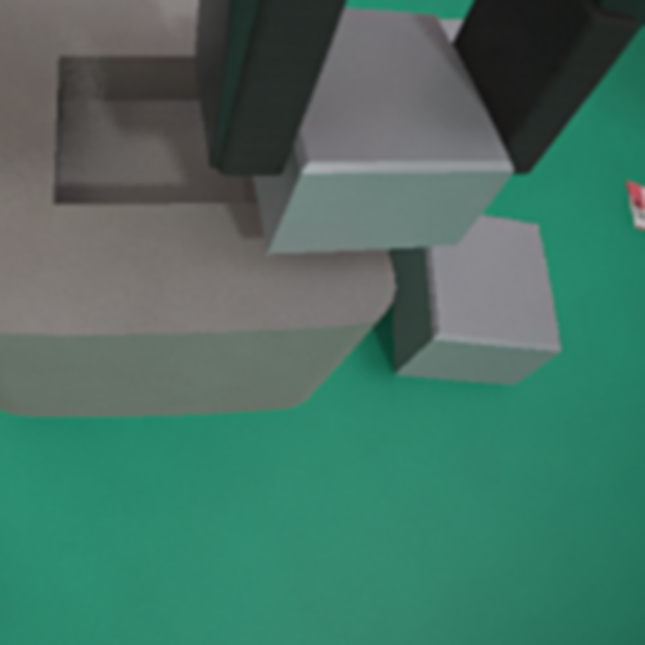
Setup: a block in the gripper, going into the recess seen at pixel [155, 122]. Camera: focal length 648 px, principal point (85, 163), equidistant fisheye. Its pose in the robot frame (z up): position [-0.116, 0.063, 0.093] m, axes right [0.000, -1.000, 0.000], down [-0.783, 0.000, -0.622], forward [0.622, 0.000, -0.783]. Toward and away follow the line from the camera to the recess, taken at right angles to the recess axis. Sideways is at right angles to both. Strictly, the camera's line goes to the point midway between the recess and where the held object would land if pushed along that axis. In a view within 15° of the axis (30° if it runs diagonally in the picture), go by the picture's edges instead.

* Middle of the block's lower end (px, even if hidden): (343, 168)
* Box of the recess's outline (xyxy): [53, 55, 269, 204]
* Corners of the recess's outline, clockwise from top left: (59, 55), (237, 57), (269, 203), (53, 204)
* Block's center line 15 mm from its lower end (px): (371, 106)
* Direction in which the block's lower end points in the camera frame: [0.01, 0.62, 0.79]
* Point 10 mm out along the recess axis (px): (160, 82)
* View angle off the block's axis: 43 degrees
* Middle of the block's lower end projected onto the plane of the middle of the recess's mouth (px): (333, 187)

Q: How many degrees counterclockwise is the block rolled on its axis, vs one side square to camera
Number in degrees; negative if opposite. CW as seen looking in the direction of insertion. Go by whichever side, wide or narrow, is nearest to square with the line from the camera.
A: 34

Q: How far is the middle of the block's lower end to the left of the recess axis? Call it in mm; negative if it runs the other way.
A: -33.4

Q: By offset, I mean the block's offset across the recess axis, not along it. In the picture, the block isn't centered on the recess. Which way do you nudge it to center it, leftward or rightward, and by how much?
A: Leftward, 33.4 mm

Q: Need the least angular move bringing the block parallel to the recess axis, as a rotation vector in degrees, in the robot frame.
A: [0, 0, 0]

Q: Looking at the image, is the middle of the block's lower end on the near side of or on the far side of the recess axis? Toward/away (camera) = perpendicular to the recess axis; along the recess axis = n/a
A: Near side

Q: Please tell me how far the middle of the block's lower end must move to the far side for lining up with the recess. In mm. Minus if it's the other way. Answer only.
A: 2.6

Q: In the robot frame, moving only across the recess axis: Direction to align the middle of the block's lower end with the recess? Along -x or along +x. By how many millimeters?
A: 14.7 mm +x

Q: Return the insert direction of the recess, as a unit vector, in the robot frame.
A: [0.00, 0.00, -1.00]

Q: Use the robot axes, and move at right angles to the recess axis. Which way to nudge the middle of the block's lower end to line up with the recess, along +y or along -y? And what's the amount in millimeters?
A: 30.1 mm +y

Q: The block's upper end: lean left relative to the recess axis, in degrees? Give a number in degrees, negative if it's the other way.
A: 0
